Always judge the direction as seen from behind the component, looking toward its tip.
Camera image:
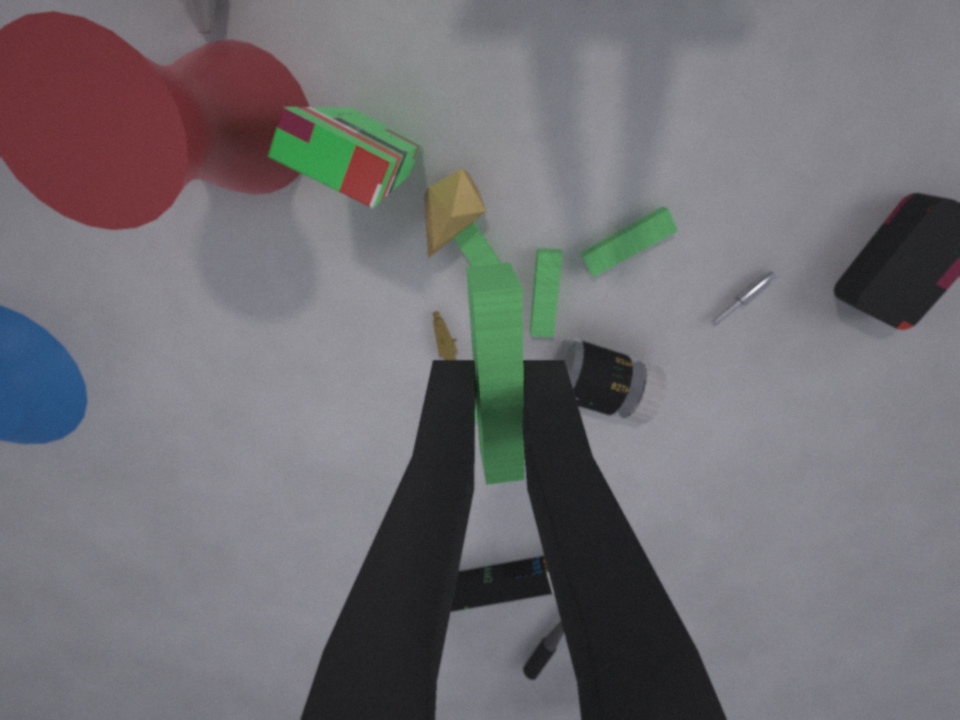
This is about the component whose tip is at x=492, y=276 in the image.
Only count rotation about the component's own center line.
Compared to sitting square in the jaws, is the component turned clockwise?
yes
